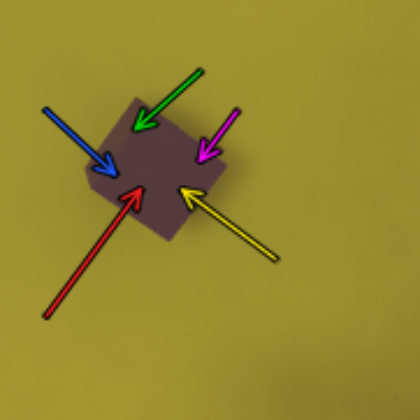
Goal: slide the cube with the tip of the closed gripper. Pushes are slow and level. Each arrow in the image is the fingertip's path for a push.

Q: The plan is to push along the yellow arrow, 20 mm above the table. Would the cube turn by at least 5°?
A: No.
